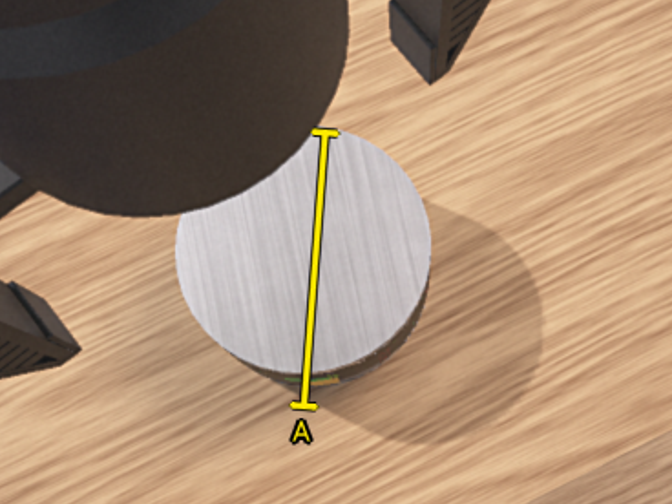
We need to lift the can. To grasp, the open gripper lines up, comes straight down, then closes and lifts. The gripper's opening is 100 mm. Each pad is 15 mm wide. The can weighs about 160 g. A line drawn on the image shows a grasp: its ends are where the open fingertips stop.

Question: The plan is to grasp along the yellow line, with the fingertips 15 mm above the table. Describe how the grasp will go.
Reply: It's held firmly, and lifts cleanly.
